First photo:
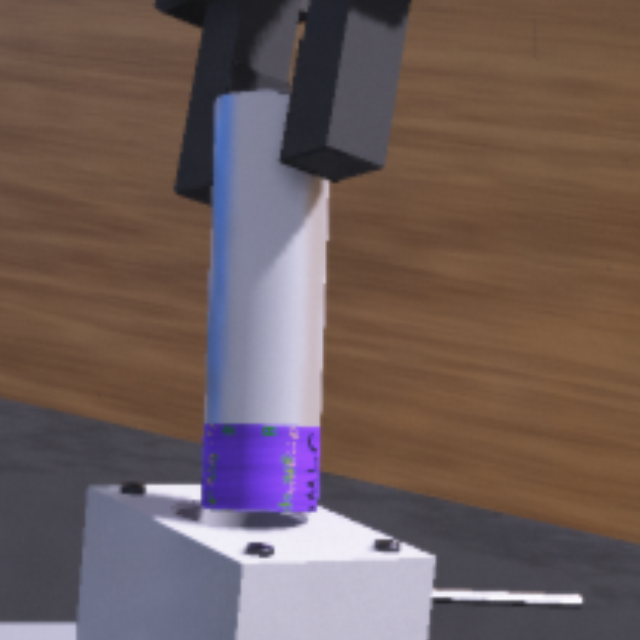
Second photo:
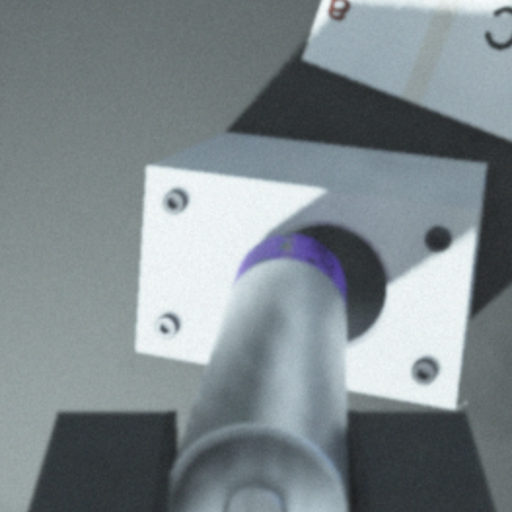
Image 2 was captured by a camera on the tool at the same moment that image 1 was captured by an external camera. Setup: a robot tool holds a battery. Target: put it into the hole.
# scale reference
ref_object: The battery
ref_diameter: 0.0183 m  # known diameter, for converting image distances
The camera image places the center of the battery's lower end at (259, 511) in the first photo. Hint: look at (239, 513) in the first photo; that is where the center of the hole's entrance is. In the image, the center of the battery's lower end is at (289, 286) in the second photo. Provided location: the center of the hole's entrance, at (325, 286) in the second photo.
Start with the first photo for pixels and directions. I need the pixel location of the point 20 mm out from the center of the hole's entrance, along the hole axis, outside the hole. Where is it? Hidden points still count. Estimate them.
(250, 390)

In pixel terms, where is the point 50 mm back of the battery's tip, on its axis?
(270, 194)

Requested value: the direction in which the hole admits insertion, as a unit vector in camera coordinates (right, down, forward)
[-0.10, 0.98, 0.15]

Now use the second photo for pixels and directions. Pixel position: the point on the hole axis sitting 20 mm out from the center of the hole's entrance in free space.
(298, 325)

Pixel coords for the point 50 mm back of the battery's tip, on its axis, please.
(267, 436)

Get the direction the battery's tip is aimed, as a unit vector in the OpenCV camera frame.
[0.08, -0.18, 0.98]

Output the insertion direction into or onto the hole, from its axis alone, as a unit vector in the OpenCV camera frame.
[0.26, -0.13, 0.96]

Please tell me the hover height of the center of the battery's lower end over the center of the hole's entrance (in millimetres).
1.7 mm

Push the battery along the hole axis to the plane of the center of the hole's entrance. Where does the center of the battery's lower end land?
(292, 283)

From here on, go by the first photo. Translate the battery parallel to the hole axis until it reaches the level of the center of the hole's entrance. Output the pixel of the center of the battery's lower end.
(258, 521)

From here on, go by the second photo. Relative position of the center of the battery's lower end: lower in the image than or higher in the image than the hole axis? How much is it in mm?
0.0 mm

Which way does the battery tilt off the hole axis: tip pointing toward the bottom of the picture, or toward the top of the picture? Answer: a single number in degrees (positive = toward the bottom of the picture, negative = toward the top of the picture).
-3.0

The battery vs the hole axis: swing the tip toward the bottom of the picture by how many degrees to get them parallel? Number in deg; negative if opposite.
+3.0

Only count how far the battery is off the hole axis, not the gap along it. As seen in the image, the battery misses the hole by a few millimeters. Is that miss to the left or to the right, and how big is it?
To the left, 5.6 mm

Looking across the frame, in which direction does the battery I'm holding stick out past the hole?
To the left.
